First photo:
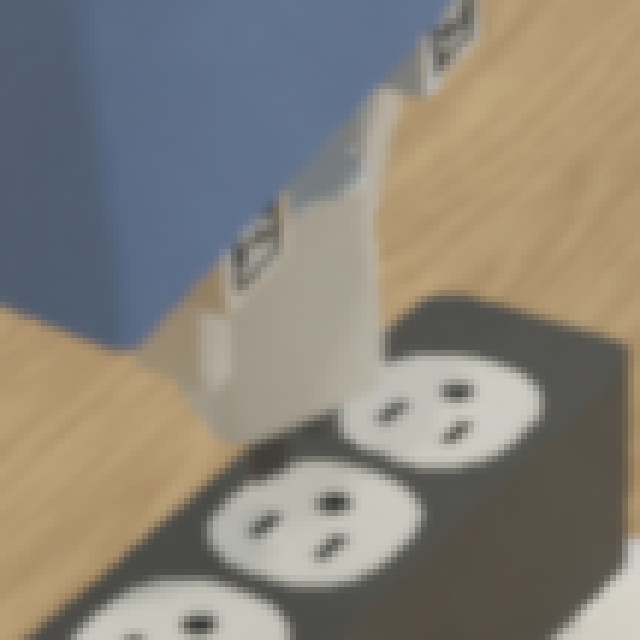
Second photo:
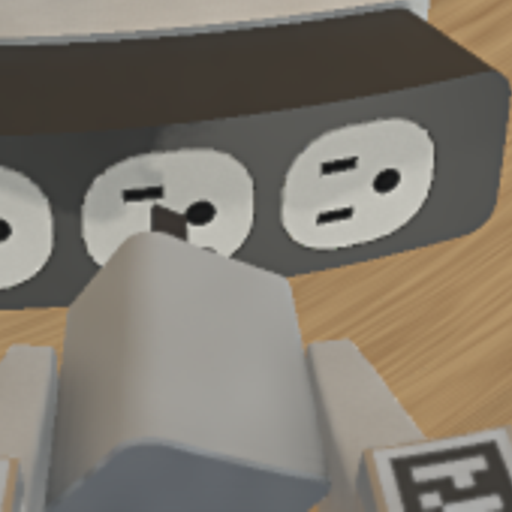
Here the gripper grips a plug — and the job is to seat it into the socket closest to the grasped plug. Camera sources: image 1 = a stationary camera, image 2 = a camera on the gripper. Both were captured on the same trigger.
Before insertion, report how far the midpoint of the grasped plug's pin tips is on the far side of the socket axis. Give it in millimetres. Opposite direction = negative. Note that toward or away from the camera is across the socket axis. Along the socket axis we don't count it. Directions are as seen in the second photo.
-5
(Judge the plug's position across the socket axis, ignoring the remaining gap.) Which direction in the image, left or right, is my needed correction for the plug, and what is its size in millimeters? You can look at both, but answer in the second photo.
Right, 1 mm
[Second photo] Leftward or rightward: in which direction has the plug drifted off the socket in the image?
Leftward
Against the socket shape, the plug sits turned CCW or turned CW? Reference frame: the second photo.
CW
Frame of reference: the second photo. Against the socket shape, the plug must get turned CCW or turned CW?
CCW
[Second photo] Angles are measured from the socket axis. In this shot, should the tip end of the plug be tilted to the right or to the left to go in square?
It should be tilted to the left.
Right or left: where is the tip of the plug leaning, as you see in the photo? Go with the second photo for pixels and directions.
right
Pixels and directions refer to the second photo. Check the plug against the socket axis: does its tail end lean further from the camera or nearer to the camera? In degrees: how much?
further, 1 degree
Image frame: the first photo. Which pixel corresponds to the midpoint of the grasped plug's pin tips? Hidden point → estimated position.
[280, 441]
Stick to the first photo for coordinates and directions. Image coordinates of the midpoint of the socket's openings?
[314, 520]
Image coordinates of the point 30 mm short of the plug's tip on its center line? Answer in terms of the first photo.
[265, 306]
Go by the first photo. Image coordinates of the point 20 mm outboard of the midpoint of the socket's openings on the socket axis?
[310, 418]
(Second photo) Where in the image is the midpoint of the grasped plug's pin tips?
[175, 244]
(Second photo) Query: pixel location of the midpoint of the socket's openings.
[170, 217]
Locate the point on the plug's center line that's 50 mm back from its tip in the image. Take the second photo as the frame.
[184, 460]
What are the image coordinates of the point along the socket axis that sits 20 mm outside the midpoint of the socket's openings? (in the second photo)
[194, 275]
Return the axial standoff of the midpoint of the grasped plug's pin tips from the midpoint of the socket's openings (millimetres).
15 mm
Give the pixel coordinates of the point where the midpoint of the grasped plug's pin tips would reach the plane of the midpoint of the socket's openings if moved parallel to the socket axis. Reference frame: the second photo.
[158, 200]
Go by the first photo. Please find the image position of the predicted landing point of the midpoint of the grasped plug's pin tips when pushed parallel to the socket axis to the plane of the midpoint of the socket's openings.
[284, 519]
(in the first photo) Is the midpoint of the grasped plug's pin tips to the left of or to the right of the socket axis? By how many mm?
left, 5 mm
